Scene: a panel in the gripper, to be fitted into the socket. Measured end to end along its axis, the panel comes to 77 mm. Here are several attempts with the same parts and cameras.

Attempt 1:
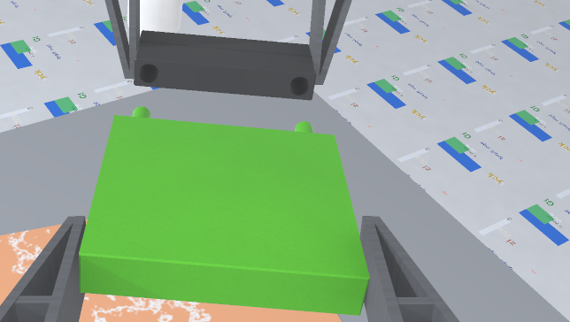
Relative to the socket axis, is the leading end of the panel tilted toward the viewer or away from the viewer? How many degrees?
0°
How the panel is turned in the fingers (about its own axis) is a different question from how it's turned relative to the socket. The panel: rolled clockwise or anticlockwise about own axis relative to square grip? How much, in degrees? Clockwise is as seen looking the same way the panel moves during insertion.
Clockwise, 6°
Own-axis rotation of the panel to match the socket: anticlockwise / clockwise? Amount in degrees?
0°
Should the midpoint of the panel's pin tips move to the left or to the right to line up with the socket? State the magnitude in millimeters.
Right, 0.5 mm
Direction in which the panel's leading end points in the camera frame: [0.02, -0.55, 0.83]

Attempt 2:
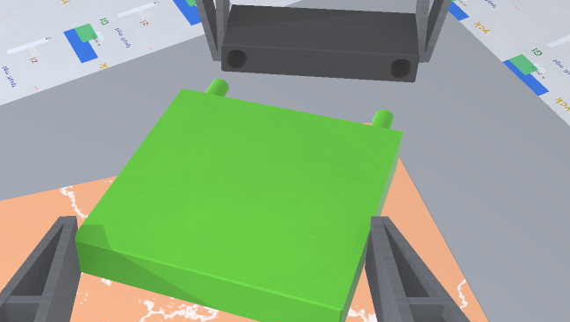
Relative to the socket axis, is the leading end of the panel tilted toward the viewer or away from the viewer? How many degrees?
0°
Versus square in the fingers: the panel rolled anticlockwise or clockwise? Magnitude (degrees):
0°
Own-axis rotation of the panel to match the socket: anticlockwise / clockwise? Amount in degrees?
0°
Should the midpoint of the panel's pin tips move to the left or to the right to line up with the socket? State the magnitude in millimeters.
Right, 3.9 mm
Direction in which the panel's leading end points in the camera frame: [0.36, -0.63, 0.69]
